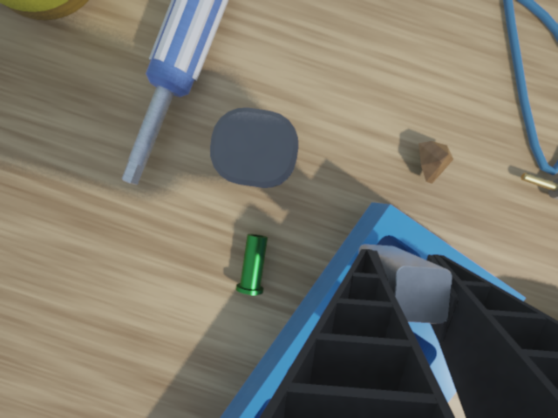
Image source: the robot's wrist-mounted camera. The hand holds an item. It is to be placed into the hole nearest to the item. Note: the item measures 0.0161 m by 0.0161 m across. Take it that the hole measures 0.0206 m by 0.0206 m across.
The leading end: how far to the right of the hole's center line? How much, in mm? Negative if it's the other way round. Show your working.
Leading end at [377, 264], hole at [392, 264]
Gap along the axis ≈ 8.3 mm
Pushed straight in, it lands at [372, 260]
Its miss has a component of 19.9 px to the left
Scale that way ≈ 2.34 px/mm
Offset = 19.9 / 2.34 = 8.5 mm
Answer: -8.5
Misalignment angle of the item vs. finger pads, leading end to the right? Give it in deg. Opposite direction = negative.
-2
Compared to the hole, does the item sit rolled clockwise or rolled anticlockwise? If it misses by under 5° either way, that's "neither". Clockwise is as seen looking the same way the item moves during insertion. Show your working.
Across its leading end, its midline runs from [375, 284] to [378, 245]
Matched to the hole, that would run from [365, 280] to [388, 248]
So it's rolled about 30° anticlockwise
Answer: anticlockwise
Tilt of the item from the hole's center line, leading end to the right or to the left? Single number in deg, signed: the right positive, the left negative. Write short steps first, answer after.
Leading end at [377, 264]
30 mm back along its center line: [404, 283]
If it were straight, that would be at [400, 283]
The difference has a component of 4.0 px to the right
At about 3.11 px/mm, that's 4.0 / 3.11 = 1.3 mm
Its tail end leans asin(1.3 / 30) = 2° that way, so its leading end points to the left
Answer: -2
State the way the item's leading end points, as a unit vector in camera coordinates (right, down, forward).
[-0.03, -0.04, 1.00]
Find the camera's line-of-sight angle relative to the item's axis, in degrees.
20°
